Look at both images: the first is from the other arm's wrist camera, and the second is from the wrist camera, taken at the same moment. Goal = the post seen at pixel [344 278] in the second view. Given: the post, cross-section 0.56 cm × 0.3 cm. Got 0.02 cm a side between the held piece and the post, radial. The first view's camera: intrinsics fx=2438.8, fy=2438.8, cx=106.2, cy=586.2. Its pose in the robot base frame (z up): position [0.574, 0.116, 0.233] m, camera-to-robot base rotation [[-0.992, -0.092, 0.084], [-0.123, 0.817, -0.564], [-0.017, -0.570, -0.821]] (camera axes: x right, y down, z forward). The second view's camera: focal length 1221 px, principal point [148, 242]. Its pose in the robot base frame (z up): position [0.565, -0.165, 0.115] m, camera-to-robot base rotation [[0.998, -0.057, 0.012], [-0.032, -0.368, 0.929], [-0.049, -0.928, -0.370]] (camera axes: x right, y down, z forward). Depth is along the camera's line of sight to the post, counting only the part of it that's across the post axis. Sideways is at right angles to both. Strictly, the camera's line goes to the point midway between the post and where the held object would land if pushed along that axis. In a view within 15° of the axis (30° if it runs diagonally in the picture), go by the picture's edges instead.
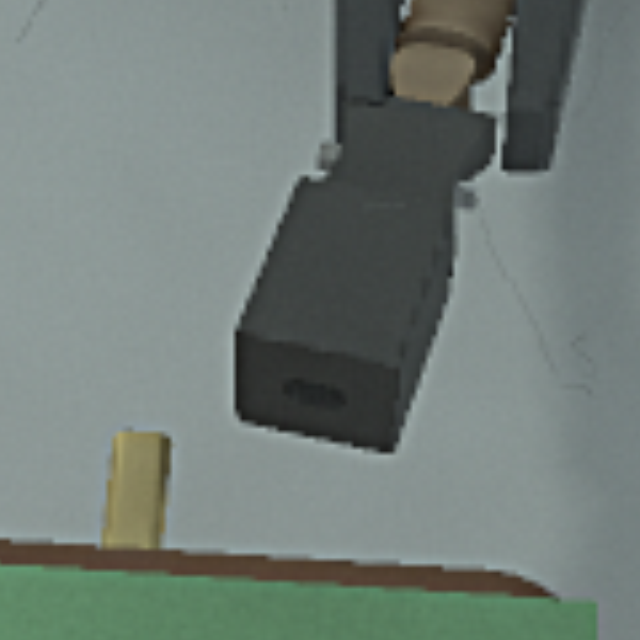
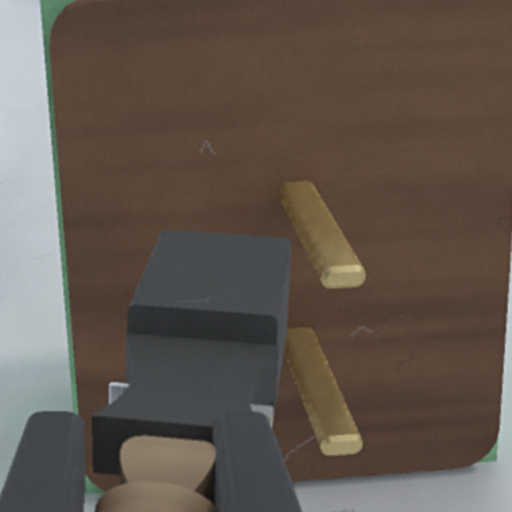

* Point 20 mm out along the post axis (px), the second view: [383, 349]
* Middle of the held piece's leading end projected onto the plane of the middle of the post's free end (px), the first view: [313, 430]
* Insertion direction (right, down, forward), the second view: [-0.07, -0.37, 0.93]
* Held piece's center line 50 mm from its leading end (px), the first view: [447, 46]
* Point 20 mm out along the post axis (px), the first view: [159, 277]
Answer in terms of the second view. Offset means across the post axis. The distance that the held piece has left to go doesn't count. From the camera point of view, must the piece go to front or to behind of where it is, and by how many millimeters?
To behind, 8.0 mm
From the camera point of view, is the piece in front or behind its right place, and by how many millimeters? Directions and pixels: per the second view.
In front, 8.0 mm
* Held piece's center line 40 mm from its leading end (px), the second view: [173, 465]
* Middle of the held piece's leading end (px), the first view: [314, 395]
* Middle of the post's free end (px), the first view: [142, 437]
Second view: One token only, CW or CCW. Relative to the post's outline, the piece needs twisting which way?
CCW
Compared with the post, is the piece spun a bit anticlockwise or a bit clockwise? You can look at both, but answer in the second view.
clockwise
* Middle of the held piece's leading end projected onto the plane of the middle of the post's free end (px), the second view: [219, 269]
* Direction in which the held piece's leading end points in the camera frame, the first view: [-0.32, 0.77, -0.55]
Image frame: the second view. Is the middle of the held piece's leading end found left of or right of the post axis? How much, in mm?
Left, 13.8 mm
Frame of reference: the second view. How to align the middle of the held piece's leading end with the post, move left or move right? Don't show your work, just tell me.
Right
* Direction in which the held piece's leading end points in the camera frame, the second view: [0.17, -0.39, 0.91]
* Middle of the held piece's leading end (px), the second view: [223, 282]
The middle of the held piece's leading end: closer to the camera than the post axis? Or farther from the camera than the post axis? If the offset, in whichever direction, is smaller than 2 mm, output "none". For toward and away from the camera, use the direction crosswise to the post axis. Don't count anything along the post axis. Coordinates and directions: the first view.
Closer
